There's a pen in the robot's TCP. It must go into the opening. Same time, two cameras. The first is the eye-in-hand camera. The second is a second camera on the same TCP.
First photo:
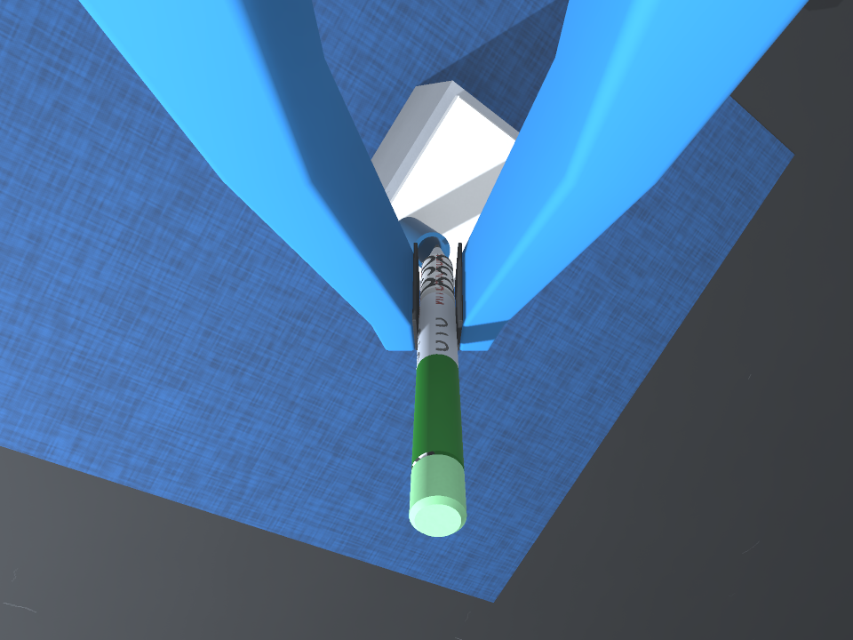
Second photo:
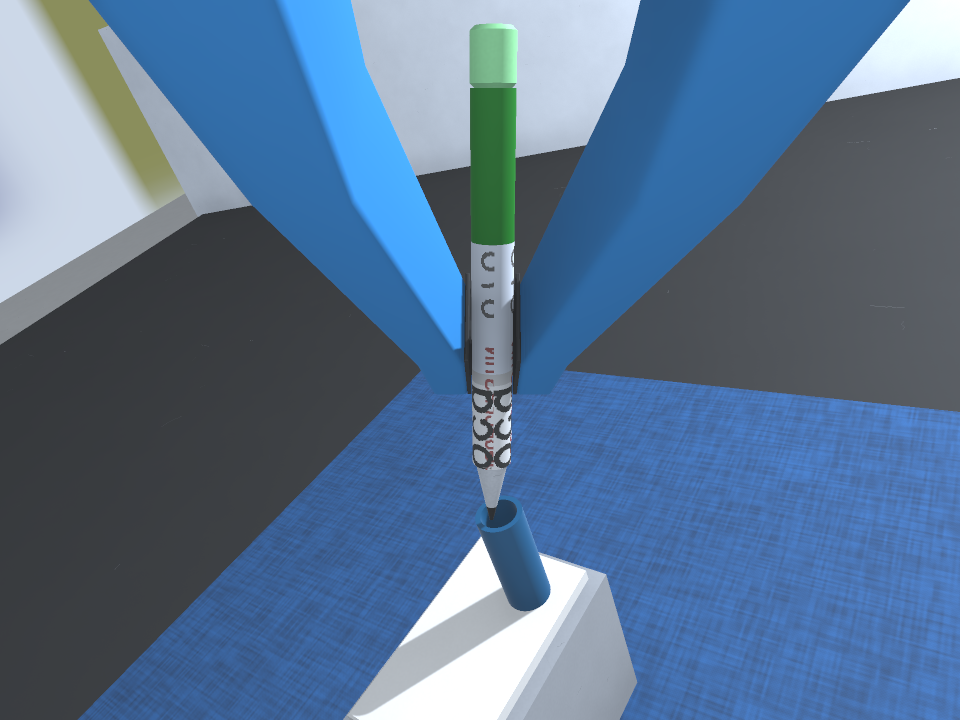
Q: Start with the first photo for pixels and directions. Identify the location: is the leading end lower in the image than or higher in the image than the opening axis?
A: Higher

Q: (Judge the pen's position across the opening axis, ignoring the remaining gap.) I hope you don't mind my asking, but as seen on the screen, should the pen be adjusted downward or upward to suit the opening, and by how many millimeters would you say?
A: Downward, 2 mm

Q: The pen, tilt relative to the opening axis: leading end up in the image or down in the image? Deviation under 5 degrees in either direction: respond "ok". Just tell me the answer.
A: Up

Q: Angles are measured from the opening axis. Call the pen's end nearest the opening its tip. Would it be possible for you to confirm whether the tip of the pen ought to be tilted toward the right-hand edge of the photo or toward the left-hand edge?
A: It ought to be tilted toward the left-hand edge.

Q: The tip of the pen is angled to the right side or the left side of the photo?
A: It is angled to the right side.

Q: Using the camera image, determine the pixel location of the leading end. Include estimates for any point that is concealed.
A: [437, 245]

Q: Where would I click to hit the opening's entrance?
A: [431, 251]

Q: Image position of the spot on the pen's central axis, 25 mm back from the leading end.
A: [437, 276]

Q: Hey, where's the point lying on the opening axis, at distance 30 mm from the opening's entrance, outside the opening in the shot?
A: [458, 271]

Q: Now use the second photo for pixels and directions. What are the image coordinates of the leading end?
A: [491, 519]

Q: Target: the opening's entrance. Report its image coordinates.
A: [498, 513]

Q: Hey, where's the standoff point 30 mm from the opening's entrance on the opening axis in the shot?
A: [467, 431]

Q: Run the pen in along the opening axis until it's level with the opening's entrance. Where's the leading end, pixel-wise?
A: [491, 519]

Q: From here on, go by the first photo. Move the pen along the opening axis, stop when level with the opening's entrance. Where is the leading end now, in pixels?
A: [436, 245]

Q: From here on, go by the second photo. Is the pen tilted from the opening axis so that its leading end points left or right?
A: Left

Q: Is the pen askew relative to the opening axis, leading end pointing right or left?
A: Left
